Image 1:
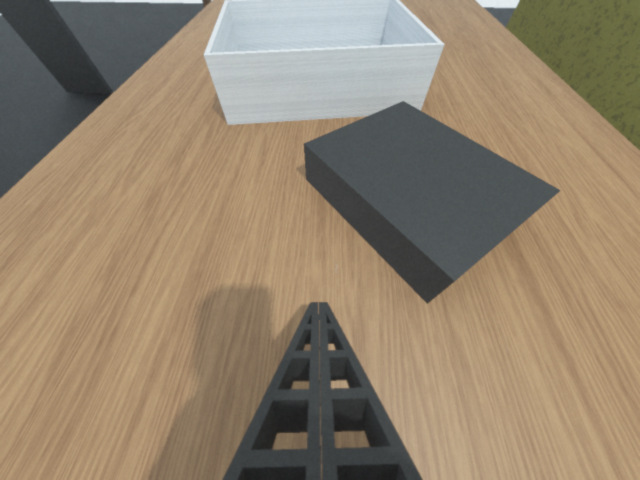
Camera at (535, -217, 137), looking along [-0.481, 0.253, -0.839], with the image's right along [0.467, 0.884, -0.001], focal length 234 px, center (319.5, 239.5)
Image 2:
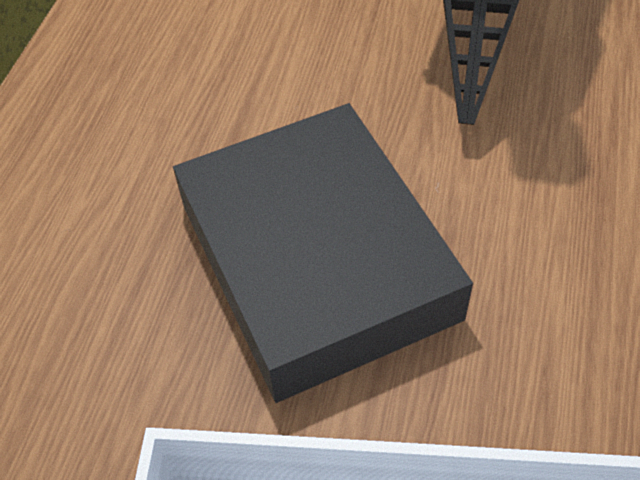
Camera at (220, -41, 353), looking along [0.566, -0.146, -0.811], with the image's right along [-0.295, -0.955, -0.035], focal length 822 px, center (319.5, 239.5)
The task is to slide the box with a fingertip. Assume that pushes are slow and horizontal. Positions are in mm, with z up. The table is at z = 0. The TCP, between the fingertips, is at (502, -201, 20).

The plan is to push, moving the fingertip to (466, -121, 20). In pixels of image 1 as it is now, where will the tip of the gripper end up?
(399, 201)

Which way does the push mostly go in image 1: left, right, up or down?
up

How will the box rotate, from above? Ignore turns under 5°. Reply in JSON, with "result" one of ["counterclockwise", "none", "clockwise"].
{"result": "none"}
